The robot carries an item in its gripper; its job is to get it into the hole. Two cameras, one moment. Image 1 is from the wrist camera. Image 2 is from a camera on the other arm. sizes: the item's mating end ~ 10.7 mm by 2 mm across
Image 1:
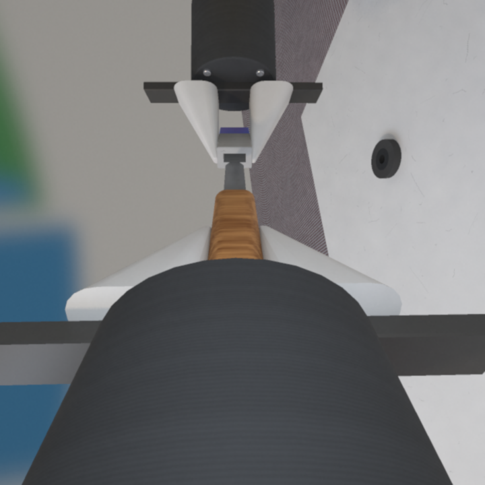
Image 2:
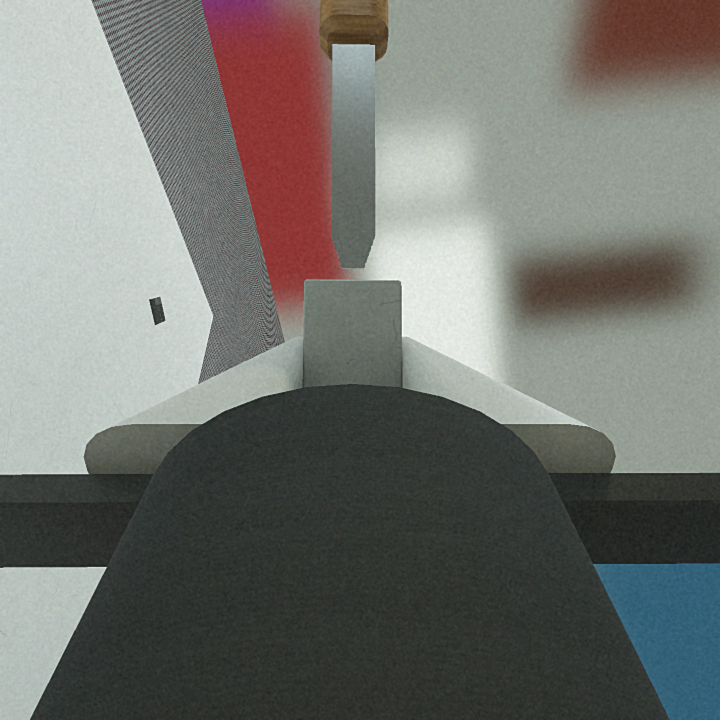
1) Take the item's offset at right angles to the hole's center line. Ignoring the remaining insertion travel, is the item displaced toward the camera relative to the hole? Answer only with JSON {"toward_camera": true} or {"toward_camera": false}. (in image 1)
{"toward_camera": false}
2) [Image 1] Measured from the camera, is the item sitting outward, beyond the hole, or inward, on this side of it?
Outward
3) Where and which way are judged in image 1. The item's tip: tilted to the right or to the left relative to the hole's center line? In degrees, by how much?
0°
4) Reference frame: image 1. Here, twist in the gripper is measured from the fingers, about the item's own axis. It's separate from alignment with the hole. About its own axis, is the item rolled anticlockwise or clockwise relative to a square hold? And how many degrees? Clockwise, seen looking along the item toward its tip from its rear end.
0°
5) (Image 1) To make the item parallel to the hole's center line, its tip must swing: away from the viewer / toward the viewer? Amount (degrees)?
0°
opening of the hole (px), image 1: (234, 158)
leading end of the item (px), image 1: (234, 162)
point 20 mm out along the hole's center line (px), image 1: (234, 168)
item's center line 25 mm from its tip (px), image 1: (234, 177)
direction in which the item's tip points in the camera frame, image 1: [-0.03, -0.55, 0.83]
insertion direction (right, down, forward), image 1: [-0.03, -0.56, 0.83]
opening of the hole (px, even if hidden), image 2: (352, 286)
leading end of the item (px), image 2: (353, 268)
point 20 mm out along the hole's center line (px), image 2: (353, 206)
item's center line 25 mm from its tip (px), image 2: (353, 170)
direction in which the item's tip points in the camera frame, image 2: [0.00, 1.00, -0.08]
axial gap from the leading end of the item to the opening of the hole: 4.9 mm
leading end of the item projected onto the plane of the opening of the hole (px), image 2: (353, 288)
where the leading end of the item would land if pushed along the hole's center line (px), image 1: (234, 160)
